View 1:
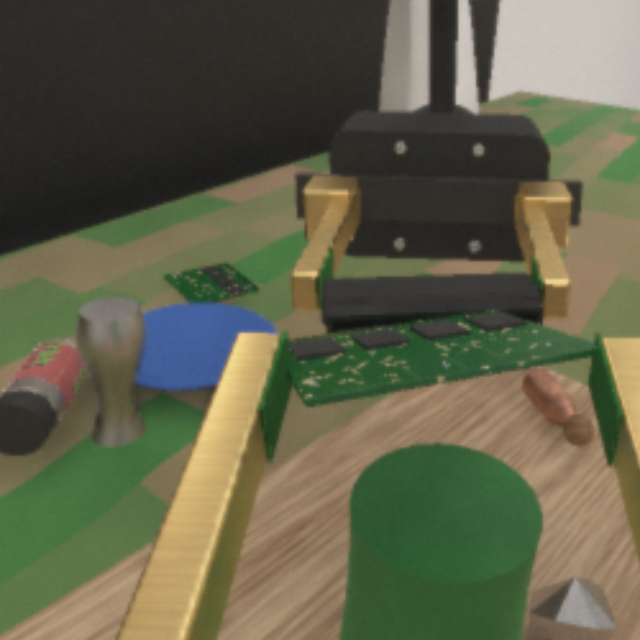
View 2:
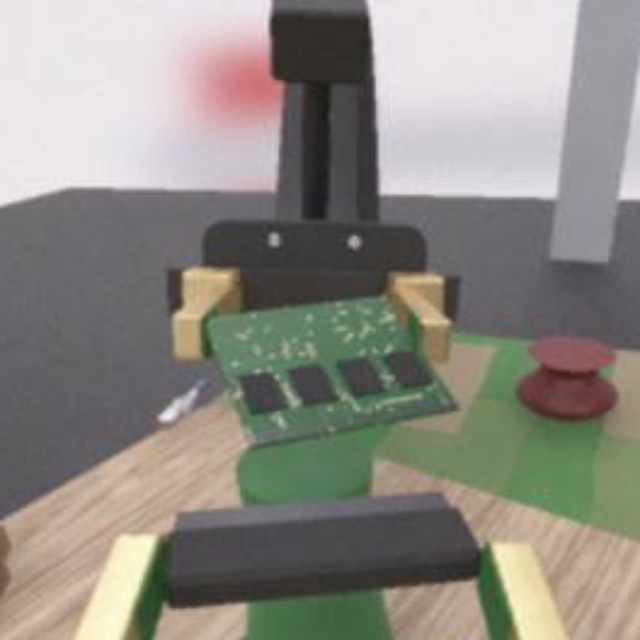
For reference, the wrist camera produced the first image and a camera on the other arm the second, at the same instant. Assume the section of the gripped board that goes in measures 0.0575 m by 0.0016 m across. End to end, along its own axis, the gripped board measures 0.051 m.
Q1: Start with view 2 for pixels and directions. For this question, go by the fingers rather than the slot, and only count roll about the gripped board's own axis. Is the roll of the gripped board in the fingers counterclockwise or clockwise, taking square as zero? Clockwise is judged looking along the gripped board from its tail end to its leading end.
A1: Counterclockwise
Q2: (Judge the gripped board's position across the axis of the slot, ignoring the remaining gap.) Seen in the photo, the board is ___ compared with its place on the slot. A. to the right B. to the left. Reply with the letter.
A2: A
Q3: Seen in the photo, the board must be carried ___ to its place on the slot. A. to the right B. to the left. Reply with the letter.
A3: B
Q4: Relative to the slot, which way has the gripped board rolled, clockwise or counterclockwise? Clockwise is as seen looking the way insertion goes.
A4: Counterclockwise
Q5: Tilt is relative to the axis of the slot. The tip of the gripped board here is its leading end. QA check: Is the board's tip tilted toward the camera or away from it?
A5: The tip is tilted 20° away from the camera.
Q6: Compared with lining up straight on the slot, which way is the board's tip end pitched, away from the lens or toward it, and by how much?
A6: Away from the lens, 20°
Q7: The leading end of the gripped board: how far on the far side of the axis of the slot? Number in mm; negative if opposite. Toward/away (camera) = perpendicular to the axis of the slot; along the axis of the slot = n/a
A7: -4.7
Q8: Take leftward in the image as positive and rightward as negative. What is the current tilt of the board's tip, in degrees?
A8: -7°
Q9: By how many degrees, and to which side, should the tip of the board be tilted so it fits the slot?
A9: 7° to the left
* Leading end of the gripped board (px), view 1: [388, 328]
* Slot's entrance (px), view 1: [437, 321]
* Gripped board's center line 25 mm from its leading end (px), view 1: [420, 347]
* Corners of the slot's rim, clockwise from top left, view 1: [332, 321], [538, 313], [537, 321], [332, 329]
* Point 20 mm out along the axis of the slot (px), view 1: [448, 356]
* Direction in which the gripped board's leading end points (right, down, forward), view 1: [-0.34, -0.03, 0.94]
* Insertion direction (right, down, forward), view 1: [-0.14, -0.33, 0.93]
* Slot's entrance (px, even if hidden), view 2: [312, 511]
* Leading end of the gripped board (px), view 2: [361, 427]
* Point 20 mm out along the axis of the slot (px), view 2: [301, 464]
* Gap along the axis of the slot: 20.6 mm
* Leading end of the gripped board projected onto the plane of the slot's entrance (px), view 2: [379, 472]
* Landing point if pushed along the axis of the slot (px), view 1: [382, 293]
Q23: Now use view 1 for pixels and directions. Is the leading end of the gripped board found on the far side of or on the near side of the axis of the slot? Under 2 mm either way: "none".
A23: Near side
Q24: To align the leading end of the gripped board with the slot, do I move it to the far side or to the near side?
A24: Far side
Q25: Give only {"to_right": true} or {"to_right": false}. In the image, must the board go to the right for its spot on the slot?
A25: {"to_right": true}
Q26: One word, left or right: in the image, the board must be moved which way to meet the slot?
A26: right
